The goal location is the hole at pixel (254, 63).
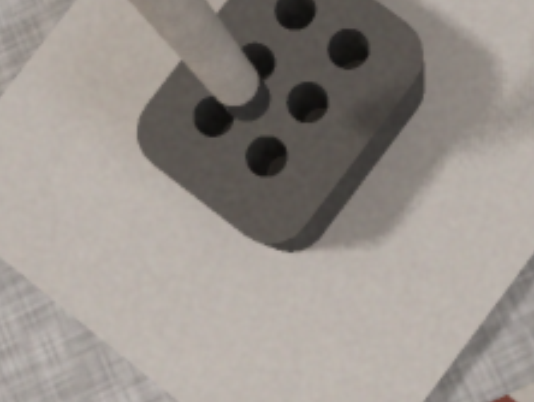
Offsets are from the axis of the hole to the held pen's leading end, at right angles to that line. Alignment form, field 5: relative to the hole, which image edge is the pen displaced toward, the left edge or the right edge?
Right edge

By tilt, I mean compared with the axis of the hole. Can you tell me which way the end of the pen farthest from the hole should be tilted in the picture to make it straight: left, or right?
Right

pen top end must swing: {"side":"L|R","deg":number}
{"side":"R","deg":3}

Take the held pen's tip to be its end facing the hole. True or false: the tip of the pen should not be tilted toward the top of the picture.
False

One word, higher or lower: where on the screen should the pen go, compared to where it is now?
higher

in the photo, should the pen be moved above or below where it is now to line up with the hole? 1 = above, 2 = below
1

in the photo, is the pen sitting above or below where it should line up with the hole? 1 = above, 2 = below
2
